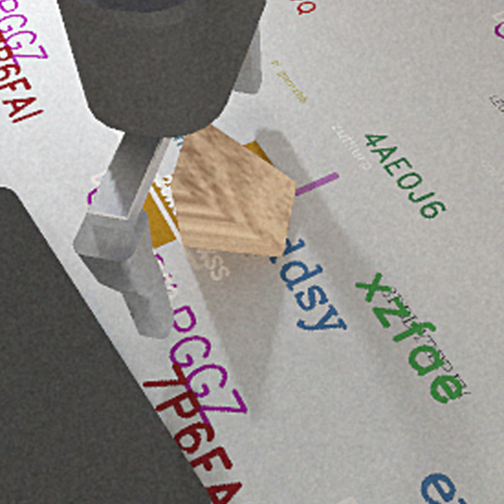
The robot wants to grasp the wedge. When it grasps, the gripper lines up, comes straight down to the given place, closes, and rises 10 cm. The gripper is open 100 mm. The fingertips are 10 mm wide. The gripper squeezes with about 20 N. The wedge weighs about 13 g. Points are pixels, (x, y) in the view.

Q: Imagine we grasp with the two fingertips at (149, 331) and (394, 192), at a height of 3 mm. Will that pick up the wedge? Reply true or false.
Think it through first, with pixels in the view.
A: Way in: clear.
The fingers overlap it by 5 mm from their tips.
They meet a corner or a slope.
That's too steep for friction to hold.
Answer: false
